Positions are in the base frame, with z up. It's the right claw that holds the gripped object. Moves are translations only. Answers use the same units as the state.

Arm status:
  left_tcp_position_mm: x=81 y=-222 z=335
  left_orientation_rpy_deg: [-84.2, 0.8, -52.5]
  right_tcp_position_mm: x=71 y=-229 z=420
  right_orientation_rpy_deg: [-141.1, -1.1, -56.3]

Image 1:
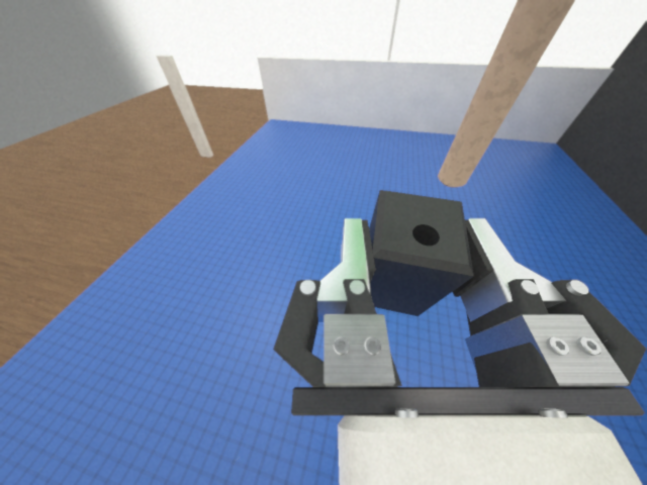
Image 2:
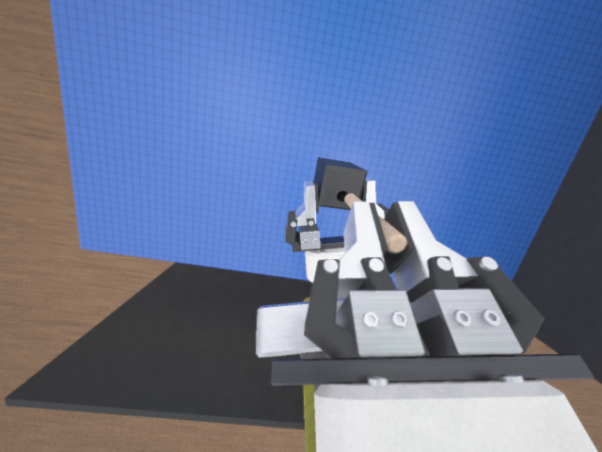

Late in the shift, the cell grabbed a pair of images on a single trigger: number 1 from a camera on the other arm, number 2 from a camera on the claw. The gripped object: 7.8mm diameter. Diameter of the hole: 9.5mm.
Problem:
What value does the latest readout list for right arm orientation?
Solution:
[-141.1, -1.1, -56.3]
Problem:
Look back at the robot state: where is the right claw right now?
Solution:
x=71 y=-229 z=420
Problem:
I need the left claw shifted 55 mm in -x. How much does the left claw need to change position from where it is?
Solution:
x=-55 y=0 z=0
